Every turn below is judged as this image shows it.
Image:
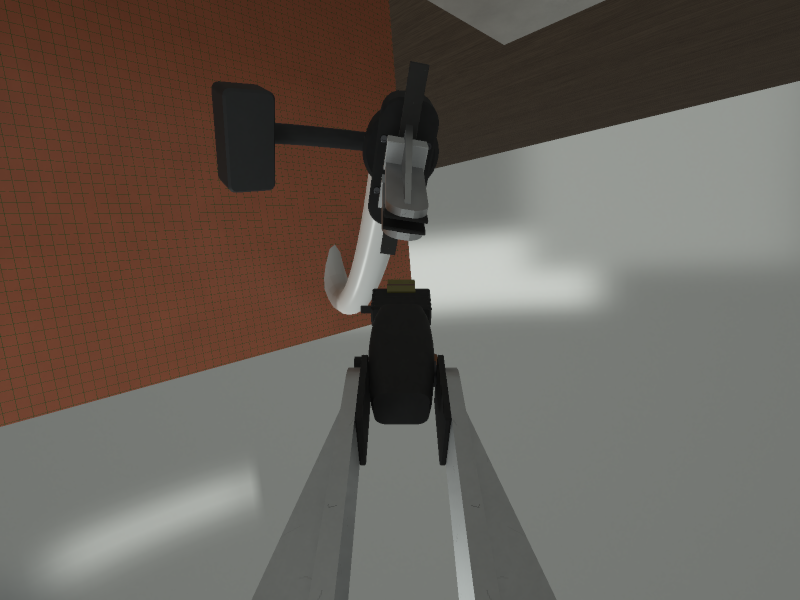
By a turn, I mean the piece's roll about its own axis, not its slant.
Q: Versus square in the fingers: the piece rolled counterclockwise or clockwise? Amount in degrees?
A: 0°
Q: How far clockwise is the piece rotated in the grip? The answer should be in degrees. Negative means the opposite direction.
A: 0
